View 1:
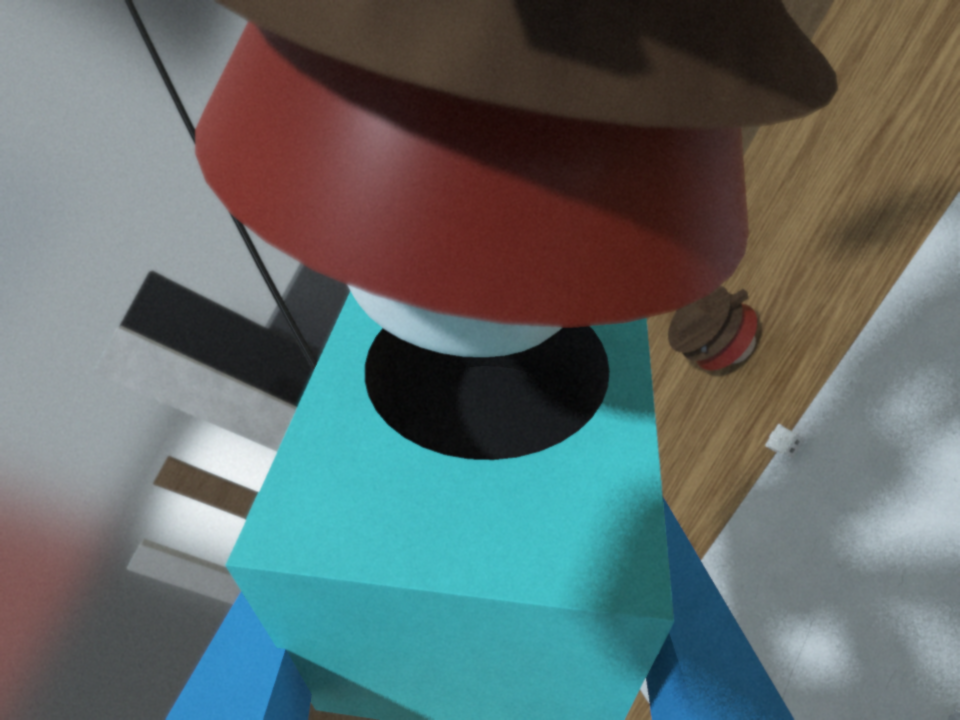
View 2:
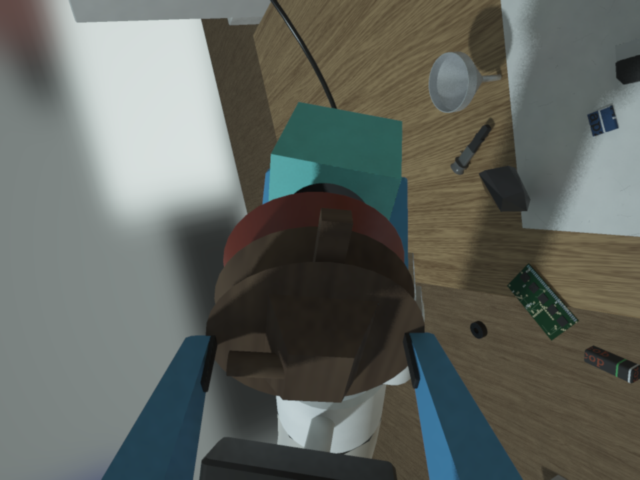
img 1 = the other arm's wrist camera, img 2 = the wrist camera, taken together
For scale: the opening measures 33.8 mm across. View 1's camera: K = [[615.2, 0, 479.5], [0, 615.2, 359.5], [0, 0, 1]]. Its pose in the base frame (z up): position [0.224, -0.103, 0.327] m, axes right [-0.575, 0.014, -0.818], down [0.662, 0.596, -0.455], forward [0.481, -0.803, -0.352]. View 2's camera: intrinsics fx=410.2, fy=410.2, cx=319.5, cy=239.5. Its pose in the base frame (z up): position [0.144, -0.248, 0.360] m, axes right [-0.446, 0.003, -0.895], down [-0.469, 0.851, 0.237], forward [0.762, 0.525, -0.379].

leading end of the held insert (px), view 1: (460, 280)
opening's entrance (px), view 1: (486, 361)
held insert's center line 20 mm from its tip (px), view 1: (489, 129)
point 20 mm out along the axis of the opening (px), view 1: (486, 238)
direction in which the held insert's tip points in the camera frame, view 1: [-0.17, 0.71, 0.68]
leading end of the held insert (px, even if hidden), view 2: (313, 233)
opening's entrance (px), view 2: (327, 221)
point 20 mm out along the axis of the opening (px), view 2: (319, 255)
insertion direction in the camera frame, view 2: [0.16, -0.63, 0.76]
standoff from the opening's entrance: 11.9 mm
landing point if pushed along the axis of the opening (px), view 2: (319, 214)
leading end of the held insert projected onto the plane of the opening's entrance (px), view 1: (463, 347)

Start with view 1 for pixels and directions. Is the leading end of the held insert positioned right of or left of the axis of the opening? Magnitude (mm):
3.2 mm left

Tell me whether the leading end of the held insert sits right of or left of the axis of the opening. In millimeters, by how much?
3.2 mm left

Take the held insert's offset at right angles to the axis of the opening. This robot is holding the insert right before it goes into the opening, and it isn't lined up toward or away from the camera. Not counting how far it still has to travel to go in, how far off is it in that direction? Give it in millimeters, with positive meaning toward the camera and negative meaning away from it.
-2.8 mm

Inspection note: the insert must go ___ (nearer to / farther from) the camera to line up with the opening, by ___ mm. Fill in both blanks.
Nearer to, 2.8 mm
